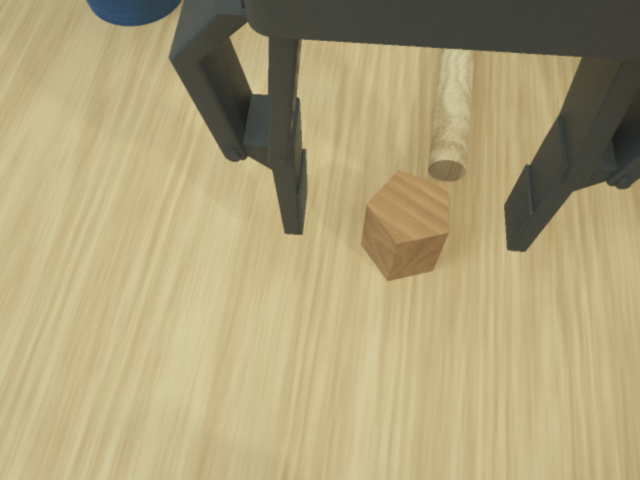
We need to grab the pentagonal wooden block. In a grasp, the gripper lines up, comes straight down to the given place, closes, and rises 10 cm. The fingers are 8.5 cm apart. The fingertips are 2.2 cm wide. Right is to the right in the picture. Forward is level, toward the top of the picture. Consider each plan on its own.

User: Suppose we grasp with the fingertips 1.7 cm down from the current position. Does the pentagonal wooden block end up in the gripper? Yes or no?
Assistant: Yes

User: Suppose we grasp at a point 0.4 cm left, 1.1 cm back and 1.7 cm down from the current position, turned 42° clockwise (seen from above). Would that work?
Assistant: Yes.

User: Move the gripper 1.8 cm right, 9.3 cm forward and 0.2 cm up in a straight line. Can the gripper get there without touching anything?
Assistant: Yes
